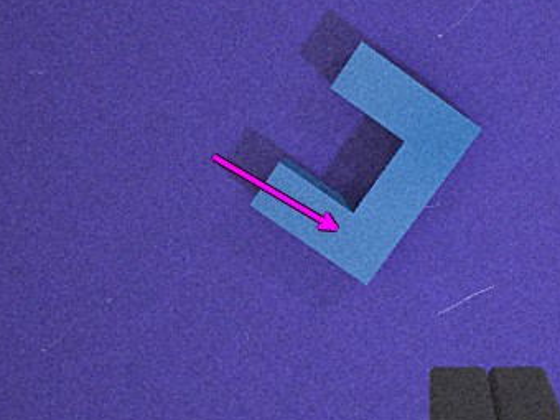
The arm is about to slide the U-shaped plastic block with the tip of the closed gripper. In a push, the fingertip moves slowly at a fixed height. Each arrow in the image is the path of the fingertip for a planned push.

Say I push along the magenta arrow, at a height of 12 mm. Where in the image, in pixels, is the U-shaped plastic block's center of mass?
(374, 171)

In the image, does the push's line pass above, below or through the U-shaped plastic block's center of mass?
Below it

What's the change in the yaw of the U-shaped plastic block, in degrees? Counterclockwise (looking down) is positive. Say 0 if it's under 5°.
36
